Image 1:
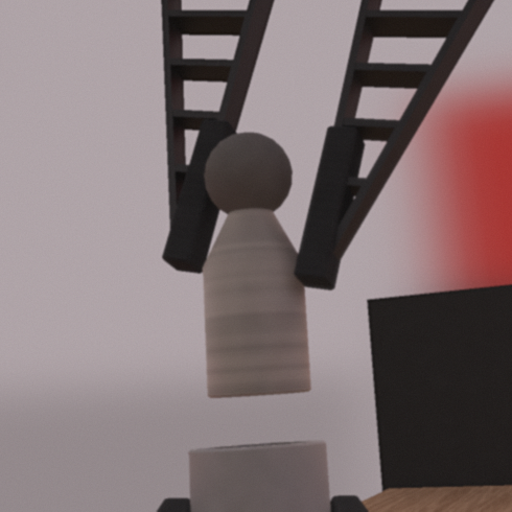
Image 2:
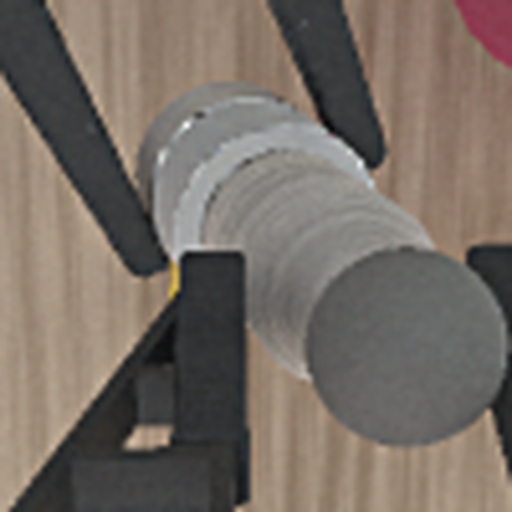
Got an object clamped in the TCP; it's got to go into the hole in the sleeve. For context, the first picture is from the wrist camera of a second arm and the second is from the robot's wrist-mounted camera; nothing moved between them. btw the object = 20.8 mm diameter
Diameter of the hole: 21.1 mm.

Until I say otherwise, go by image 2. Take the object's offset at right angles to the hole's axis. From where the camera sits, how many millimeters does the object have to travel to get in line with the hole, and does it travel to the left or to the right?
2.0 mm, to the right
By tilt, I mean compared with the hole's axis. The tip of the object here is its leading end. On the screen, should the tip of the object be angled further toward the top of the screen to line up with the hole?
Yes
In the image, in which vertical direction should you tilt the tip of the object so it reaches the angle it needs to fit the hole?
Up
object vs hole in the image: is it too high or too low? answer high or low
high
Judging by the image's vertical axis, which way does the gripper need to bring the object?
Down
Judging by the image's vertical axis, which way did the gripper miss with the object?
Up
